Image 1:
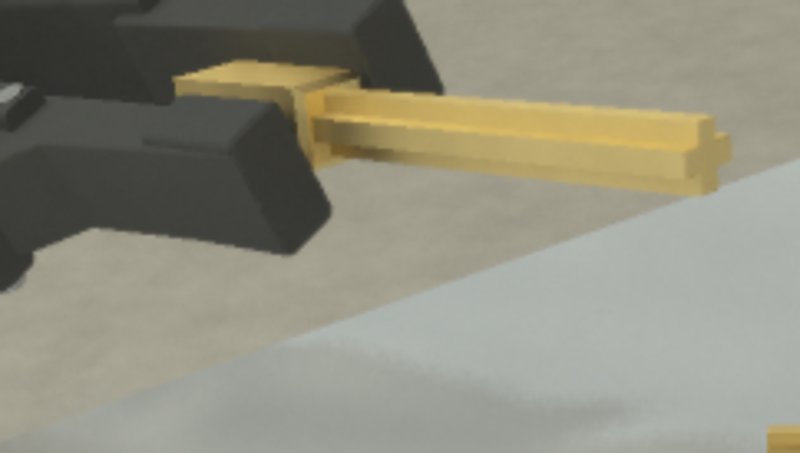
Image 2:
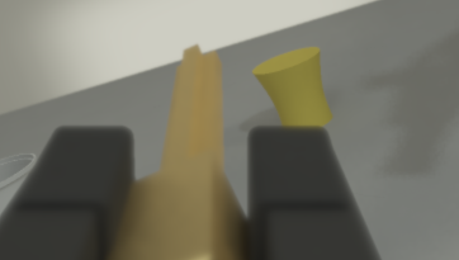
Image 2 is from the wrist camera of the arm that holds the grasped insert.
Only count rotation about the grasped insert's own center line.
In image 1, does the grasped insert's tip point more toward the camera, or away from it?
Toward
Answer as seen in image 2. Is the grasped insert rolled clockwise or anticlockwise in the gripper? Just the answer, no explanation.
Anticlockwise
